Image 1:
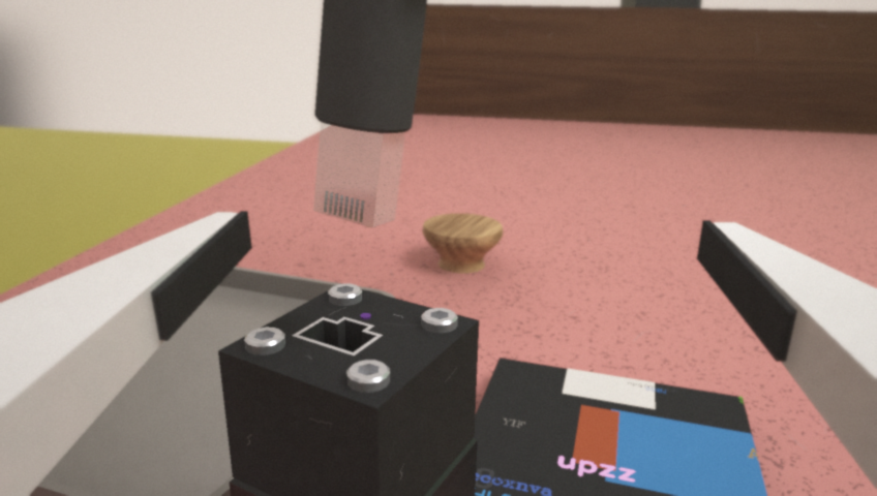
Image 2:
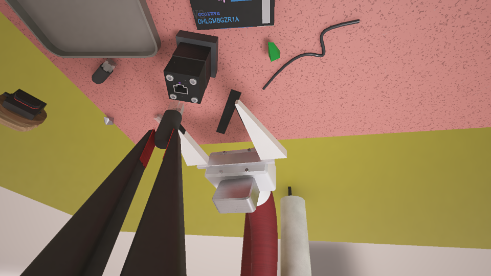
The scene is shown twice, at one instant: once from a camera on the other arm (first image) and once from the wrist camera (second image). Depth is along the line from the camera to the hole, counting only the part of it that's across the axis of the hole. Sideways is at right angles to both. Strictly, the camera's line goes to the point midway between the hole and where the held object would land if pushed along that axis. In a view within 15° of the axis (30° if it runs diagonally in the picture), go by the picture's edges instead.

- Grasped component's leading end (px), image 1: x=354, y=216
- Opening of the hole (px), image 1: x=337, y=335
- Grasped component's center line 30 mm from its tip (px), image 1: x=373, y=24
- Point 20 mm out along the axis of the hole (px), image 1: x=333, y=228
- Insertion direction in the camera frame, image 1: [-0.02, 0.94, 0.35]
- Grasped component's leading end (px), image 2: x=177, y=105
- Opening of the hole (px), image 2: x=180, y=89
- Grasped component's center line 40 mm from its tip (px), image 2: x=165, y=136
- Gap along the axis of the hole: 23 mm
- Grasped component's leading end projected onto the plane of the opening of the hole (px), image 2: x=184, y=89
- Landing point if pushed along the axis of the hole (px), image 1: x=357, y=338
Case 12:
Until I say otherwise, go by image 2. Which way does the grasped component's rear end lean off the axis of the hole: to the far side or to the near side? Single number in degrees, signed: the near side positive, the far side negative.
7
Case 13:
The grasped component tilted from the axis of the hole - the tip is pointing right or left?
Left
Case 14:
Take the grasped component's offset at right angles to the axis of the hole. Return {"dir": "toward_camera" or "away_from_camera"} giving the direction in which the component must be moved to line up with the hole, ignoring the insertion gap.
{"dir": "away_from_camera"}
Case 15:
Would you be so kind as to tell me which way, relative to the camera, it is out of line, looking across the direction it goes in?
Toward the camera
